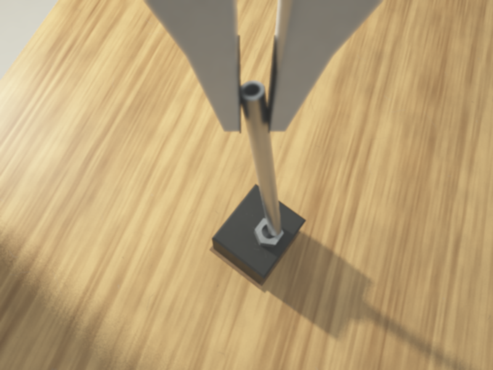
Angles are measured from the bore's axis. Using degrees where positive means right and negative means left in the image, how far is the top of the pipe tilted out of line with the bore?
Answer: -10°
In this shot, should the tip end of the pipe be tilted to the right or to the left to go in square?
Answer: It should be tilted to the left.
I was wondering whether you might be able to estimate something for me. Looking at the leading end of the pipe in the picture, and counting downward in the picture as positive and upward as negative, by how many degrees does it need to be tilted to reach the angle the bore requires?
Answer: -7°
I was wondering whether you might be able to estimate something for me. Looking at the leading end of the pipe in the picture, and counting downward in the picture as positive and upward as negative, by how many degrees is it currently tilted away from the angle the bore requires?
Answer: +7°
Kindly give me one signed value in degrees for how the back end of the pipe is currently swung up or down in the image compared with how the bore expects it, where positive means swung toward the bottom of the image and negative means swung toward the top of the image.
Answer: -7°
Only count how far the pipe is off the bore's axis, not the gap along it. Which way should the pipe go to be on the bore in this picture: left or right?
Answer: left
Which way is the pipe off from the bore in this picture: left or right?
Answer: right
